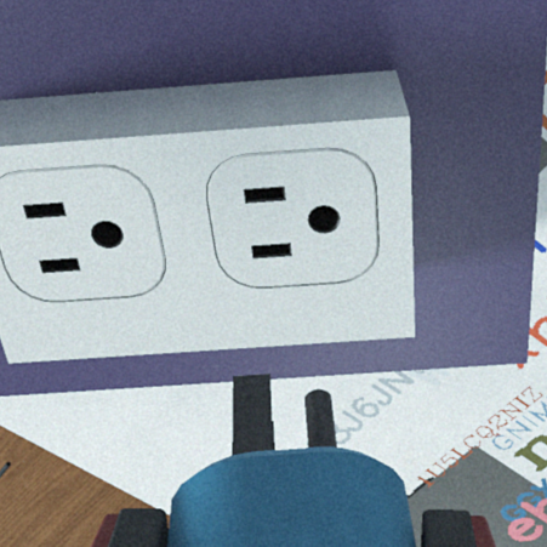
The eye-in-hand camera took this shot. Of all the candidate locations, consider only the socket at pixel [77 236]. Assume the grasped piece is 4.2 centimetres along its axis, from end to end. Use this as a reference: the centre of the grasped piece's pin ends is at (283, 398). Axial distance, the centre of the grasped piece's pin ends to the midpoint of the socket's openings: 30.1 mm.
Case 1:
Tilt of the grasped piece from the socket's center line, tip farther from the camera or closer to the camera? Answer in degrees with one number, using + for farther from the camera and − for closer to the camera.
-8
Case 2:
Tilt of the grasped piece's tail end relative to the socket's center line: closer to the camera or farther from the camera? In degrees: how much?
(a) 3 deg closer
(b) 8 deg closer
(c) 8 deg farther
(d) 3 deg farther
c
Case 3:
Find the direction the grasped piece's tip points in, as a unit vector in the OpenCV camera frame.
[-0.08, -0.60, 0.79]
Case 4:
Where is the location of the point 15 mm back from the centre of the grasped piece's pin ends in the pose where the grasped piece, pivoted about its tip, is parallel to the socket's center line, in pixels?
(280, 465)
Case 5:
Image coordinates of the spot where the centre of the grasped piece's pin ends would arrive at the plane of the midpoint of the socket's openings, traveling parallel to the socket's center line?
(288, 297)
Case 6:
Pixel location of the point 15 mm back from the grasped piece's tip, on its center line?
(287, 475)
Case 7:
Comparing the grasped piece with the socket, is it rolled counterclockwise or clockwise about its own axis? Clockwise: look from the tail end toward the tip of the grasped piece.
Clockwise
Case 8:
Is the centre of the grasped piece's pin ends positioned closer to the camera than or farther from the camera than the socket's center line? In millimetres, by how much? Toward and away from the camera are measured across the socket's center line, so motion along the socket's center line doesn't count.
2.1 mm farther
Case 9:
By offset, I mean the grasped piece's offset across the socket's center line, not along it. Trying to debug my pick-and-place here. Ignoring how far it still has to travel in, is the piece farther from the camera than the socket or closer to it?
Farther
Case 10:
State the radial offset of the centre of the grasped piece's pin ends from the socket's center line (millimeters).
44.0
